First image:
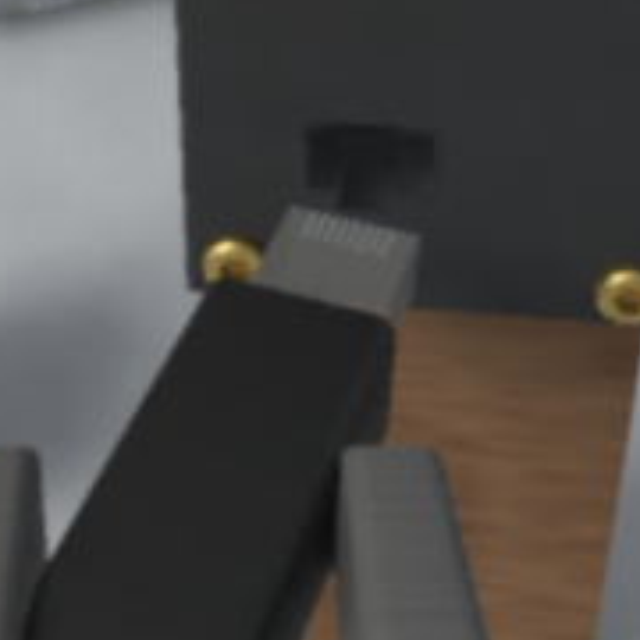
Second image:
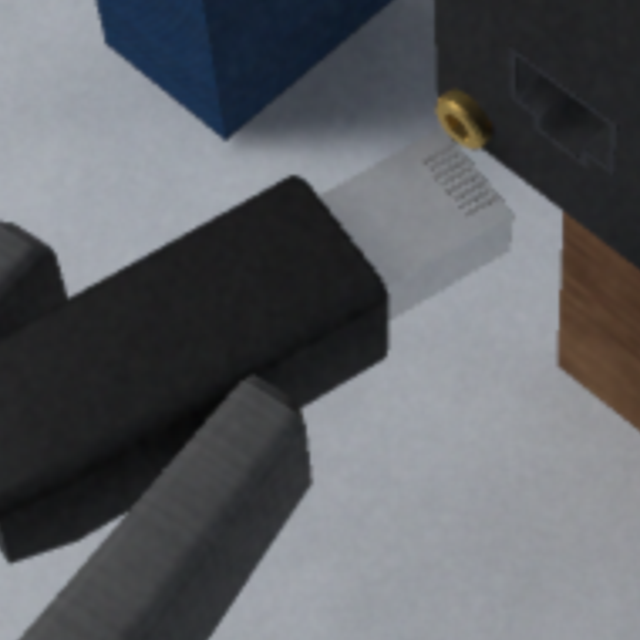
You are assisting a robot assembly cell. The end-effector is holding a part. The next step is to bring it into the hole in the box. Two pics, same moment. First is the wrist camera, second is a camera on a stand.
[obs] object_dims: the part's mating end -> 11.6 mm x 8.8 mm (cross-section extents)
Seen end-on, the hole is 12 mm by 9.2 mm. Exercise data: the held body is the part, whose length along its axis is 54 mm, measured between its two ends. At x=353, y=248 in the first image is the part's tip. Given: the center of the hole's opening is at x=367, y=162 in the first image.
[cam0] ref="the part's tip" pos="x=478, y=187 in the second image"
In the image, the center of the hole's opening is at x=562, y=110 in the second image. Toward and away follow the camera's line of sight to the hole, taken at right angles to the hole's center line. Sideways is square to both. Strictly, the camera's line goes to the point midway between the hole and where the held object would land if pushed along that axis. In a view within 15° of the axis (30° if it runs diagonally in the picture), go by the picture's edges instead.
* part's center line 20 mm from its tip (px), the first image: x=280, y=396
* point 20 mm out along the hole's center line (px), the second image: x=418, y=242
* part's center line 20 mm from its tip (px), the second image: x=298, y=290
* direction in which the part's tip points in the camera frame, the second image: [0.81, -0.46, 0.37]
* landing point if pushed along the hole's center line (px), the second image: x=558, y=114
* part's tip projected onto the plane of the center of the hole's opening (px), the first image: x=362, y=171

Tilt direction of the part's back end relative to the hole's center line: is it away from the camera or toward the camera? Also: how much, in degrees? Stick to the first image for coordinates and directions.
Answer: 1° toward

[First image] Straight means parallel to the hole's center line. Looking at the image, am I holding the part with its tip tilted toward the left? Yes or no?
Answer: No

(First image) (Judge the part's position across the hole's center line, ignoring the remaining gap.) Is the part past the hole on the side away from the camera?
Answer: Yes

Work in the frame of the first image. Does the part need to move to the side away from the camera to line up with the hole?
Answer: No

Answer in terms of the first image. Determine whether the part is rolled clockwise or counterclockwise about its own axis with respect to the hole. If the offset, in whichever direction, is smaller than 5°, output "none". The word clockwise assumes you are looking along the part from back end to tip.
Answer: none
